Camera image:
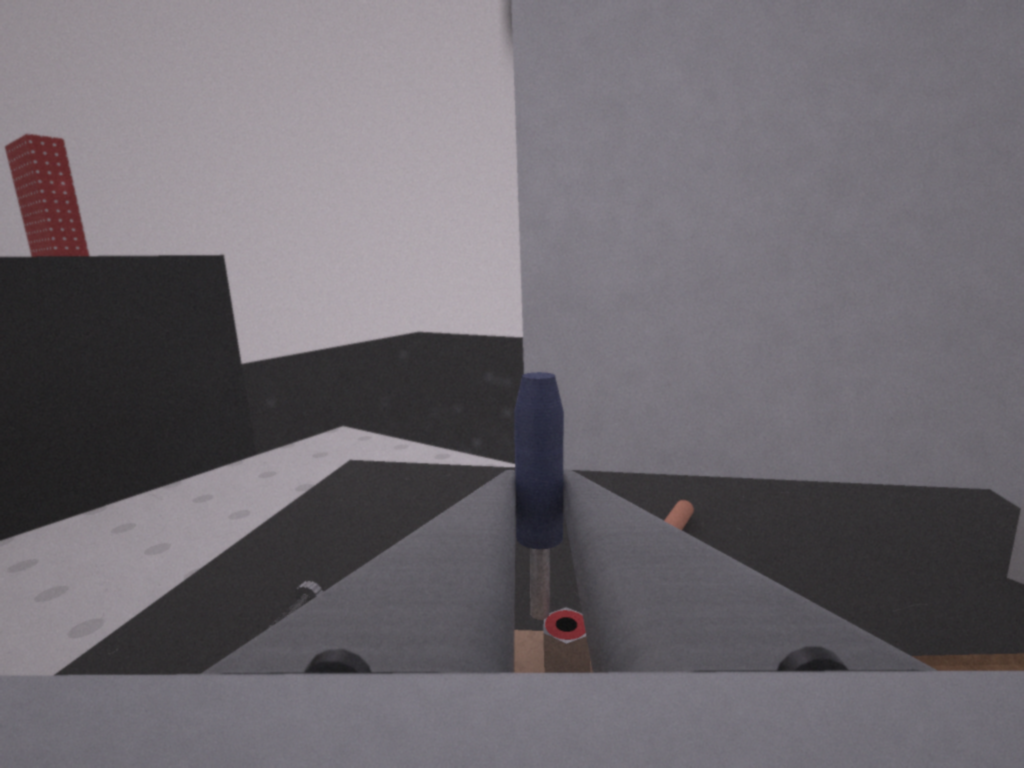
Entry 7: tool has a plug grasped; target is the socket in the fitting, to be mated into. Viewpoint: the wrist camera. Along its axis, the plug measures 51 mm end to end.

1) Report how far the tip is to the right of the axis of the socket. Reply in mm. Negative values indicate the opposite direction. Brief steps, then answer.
Tip at (540, 615), socket at (566, 624)
Gap along the axis ≈ 2.5 mm
Pushed straight in, it lands at (540, 626)
Its miss has a component of 26.2 px to the left
Scale that way ≈ 4.78 px/mm
Offset = 26.2 / 4.78 = 5.5 mm
So: -5.5
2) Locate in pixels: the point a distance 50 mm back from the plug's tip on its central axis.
(538, 381)
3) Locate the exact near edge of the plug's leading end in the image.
(539, 620)
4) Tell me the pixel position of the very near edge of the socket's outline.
(566, 632)
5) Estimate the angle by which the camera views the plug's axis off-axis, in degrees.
53°
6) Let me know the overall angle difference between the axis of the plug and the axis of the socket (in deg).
1°
